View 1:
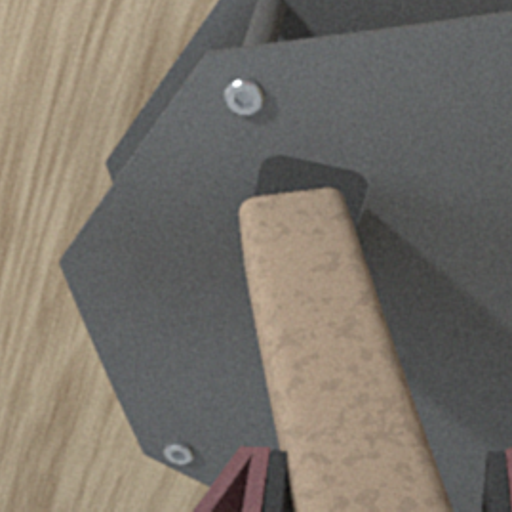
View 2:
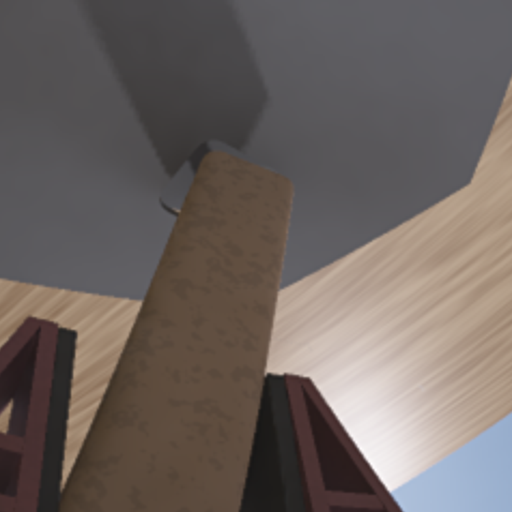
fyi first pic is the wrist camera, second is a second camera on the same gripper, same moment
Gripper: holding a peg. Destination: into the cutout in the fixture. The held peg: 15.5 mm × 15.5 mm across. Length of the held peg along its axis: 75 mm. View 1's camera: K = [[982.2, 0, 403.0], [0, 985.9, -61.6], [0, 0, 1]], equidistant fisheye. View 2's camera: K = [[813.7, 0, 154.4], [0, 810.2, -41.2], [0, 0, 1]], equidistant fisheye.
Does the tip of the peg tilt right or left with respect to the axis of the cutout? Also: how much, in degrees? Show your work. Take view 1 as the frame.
Tip at (294, 234)
30 mm back along its center line: (332, 380)
If it were straight, that would be at (272, 379)
The difference has a component of 59.7 px right
At about 8.14 px/mm, that's 59.7 / 8.14 = 7.3 mm
Its rear end leans asin(7.3 / 30) = 14° that way, so its tip points left
Final answer: 14° left

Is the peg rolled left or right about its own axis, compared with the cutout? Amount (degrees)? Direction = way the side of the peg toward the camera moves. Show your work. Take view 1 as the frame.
Across its tip, its midline runs from (242, 240) to (345, 227)
Matched to the cutout, that would run from (242, 230) to (344, 237)
So it's rolled about 14° left
Final answer: 14° left

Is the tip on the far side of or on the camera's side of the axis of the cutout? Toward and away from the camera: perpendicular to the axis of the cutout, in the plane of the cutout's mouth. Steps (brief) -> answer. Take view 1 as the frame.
View 1: tip at (294, 234), cutout at (307, 206)
View 2: tip at (235, 202), cutout at (220, 191)
Let g be the gap along the axis, d the offset away from view 1's camera, and s the offset to the right in view 1
s ≈ -1.3 mm
In view 1 it looks 4.4 mm out along the axis: 0.59 g + 0.81 d + 0.01 s = 4.4
In view 2 it looks 2.1 mm out along the axis: 0.58 g - 0.65 d - 0.48 s = 2.1
Solving: g = 4.8 mm, d = 2.0 mm
Final answer: Far side
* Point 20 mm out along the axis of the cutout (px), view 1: (295, 292)
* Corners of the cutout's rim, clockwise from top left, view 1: (263, 150), (373, 174), (349, 258), (245, 236)
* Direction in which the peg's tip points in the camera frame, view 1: [-0.24, -0.36, 0.90]
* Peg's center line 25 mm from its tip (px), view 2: (210, 290)
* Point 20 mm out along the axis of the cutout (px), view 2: (229, 268)
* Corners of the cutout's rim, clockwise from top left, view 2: (207, 133), (289, 177), (231, 243), (151, 203)
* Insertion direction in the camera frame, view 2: [0.00, -0.32, 0.95]
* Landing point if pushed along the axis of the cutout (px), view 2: (233, 186)
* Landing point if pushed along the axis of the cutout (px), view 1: (297, 215)
